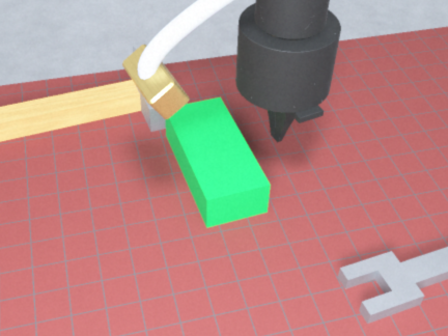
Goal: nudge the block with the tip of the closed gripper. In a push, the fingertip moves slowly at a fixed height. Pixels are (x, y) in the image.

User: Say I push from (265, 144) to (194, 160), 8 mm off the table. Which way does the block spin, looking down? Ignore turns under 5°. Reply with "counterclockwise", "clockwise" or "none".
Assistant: counterclockwise
